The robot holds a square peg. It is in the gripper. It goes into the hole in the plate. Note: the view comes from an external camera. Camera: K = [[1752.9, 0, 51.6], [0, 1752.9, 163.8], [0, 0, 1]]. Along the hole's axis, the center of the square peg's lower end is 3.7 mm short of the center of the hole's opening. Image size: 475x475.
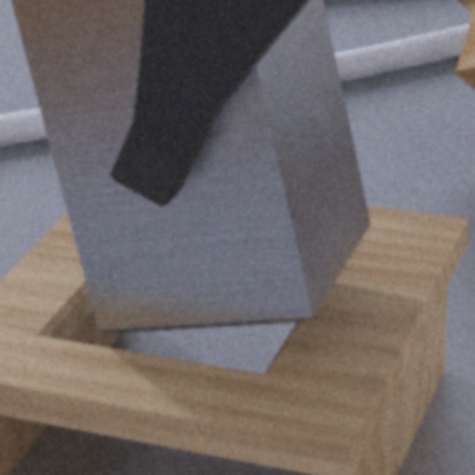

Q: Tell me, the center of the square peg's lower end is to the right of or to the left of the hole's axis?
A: right
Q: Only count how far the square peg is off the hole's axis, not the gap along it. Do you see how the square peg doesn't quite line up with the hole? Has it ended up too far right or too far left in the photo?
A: It's ended up too far right.
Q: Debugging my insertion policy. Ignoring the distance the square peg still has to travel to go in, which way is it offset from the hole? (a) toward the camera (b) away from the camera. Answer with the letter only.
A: a
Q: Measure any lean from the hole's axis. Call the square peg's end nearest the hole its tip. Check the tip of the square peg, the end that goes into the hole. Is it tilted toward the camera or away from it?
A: Toward the camera
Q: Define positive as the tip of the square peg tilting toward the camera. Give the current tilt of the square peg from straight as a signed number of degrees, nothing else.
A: 6
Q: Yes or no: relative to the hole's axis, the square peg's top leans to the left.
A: yes
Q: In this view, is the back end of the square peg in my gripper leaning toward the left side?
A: Yes
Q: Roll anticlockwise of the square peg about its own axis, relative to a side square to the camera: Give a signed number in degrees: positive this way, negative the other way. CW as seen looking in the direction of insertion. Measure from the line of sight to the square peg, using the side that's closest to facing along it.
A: -23
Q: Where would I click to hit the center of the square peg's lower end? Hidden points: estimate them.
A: [240, 283]
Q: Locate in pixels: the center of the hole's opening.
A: [190, 298]
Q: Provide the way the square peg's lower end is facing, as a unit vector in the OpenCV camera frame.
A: [0.25, 0.93, 0.28]
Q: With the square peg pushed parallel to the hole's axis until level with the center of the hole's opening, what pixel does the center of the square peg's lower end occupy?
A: [240, 307]
